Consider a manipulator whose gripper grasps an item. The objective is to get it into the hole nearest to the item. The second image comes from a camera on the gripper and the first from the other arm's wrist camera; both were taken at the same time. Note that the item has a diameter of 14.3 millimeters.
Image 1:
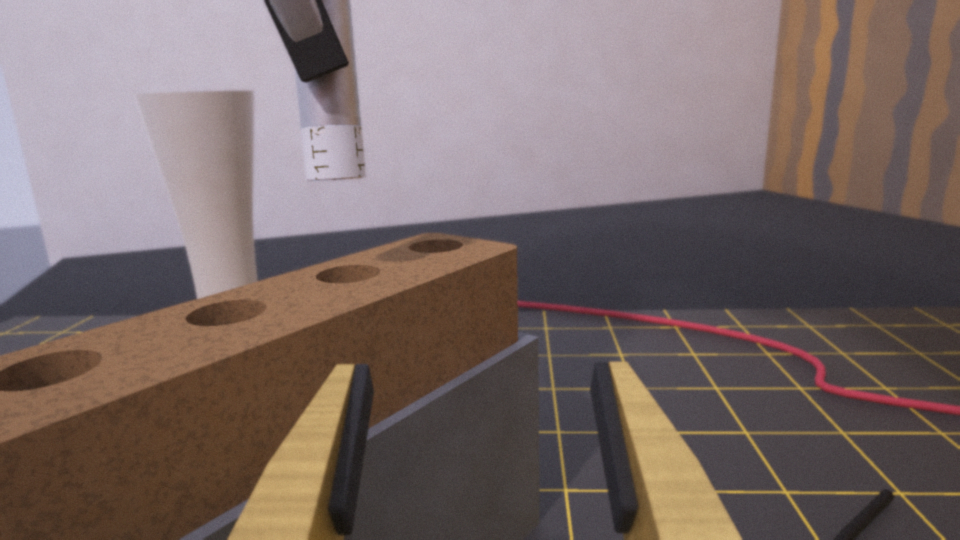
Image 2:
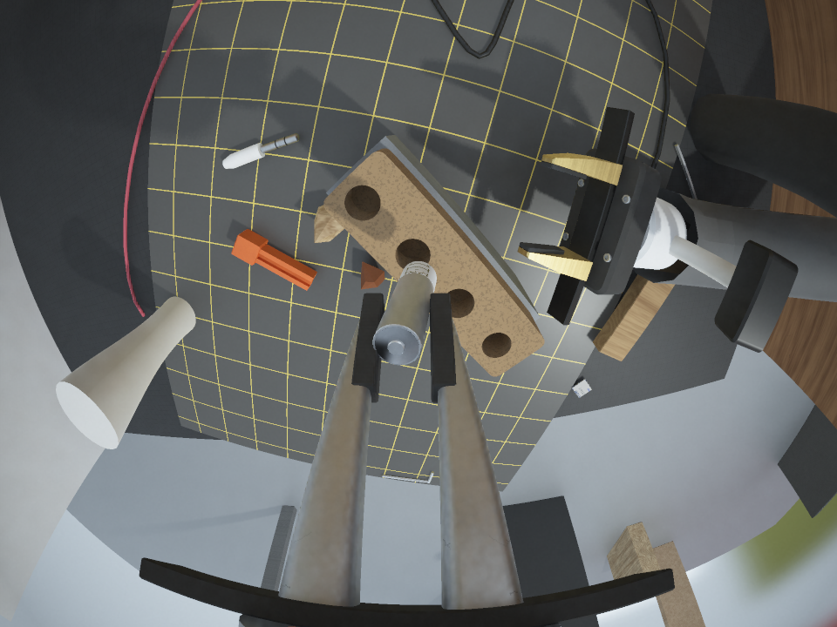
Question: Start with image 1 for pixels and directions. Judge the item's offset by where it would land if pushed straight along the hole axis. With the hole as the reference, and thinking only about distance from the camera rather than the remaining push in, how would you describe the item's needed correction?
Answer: Further from the camera
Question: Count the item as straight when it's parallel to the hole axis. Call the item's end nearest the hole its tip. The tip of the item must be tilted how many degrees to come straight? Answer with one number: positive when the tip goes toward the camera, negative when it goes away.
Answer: -7°
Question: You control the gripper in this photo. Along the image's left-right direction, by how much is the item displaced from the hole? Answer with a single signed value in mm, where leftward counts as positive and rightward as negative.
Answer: +0.6 mm
